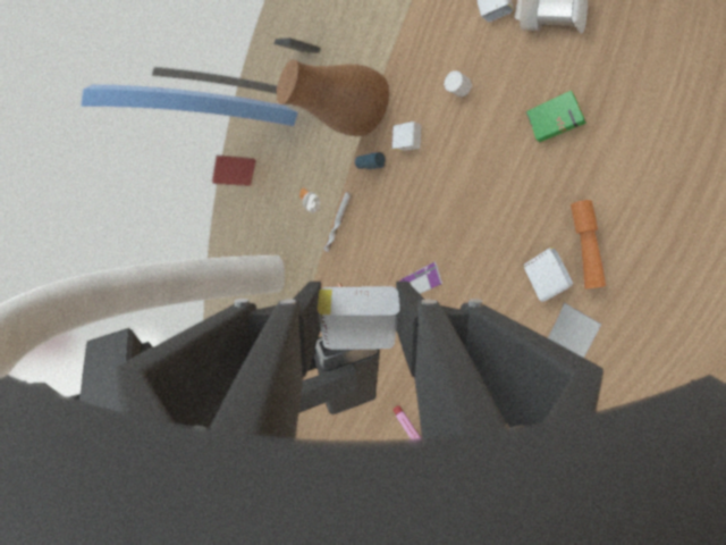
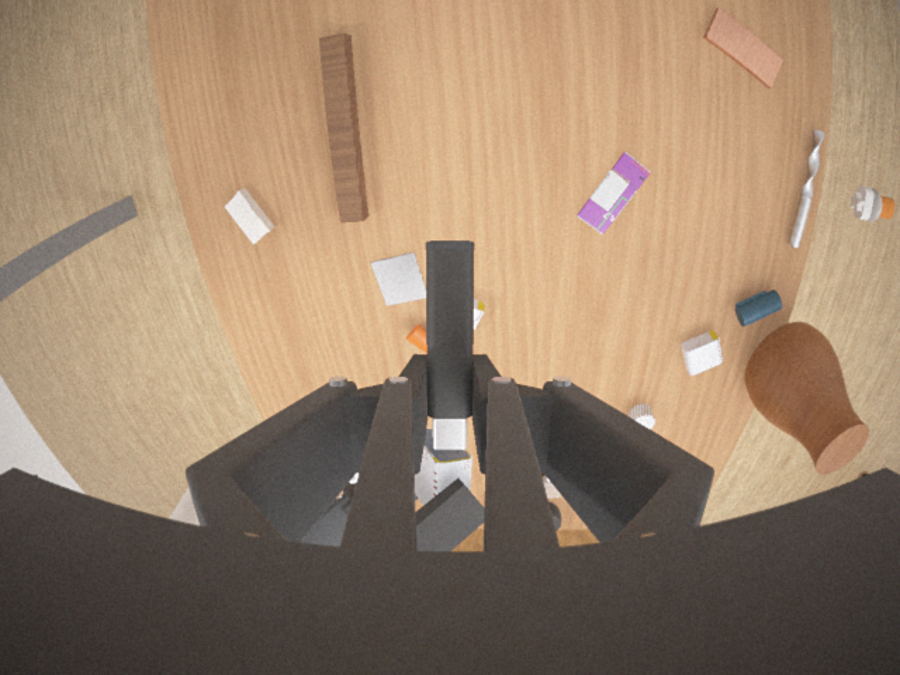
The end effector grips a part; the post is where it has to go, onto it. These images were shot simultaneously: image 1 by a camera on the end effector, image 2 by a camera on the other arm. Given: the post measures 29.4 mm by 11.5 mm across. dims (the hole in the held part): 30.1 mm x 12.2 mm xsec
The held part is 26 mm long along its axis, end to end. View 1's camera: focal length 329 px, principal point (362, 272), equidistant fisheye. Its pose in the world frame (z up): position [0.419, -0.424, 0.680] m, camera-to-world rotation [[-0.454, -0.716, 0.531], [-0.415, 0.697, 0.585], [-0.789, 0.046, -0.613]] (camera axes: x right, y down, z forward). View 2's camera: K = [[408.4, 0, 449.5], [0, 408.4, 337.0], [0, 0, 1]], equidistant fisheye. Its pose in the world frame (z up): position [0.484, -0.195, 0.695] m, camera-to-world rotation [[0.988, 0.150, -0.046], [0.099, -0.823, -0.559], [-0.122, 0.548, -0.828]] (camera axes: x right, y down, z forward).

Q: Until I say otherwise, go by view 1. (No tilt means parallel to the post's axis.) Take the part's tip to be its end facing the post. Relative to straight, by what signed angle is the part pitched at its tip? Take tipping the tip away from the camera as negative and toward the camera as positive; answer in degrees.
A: -2°
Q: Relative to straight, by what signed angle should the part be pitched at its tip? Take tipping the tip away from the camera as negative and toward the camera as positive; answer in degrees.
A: +2°
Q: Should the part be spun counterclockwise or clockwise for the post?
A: Counterclockwise
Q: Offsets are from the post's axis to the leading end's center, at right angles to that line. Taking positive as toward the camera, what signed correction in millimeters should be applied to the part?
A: -2 mm
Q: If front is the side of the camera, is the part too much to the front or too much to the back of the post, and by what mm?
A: Too much to the front, 2 mm.
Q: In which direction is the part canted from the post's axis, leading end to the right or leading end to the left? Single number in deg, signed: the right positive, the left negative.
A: 0
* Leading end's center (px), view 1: (359, 335)
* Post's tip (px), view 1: (346, 341)
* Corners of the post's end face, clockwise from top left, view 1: (313, 341), (369, 323), (379, 340), (321, 360)
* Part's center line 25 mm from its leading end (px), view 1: (358, 302)
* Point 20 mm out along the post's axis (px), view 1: (345, 315)
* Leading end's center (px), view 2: (439, 443)
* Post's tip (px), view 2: (449, 431)
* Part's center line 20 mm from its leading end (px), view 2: (438, 487)
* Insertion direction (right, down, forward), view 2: [0.00, -0.98, -0.18]
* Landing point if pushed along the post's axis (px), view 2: (439, 426)
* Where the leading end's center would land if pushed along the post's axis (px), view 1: (359, 344)
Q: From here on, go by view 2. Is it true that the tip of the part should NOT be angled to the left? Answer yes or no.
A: no
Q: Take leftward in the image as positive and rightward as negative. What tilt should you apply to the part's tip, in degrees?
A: 2°
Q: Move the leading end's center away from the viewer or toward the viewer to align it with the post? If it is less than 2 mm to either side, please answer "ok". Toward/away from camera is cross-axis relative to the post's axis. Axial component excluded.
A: Toward
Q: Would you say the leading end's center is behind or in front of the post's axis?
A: Behind
